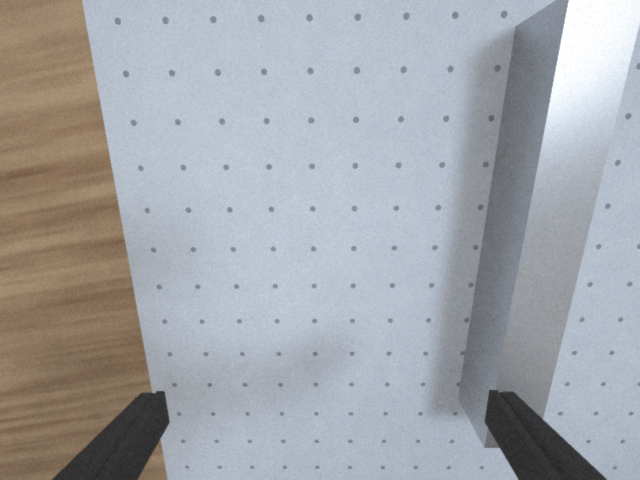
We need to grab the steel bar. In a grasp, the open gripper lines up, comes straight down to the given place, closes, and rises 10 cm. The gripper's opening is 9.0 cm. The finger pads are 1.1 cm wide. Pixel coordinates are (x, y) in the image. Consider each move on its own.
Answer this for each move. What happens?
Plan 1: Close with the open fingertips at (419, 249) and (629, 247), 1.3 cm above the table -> It's held firmly, and lifts cleanly.
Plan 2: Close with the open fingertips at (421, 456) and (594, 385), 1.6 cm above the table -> It slips out as the fingers close.
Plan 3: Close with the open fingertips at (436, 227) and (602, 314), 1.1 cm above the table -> It swings in the fingers, since they grip too far from its center of mass.
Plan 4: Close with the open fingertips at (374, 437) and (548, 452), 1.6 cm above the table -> The fingers miss it, and close on air.
